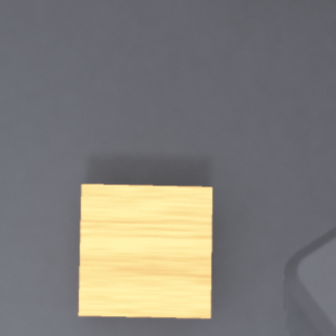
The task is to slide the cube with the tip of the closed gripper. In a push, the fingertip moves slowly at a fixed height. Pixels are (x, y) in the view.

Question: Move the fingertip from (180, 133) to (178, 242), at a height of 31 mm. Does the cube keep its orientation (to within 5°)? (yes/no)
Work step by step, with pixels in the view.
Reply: In the view, it goes mostly down.
The center of mass is at (142, 254).
The push's line passes right of the center of mass.
Pushing down, right of the center of mass, turns it clockwise.
Answer: no
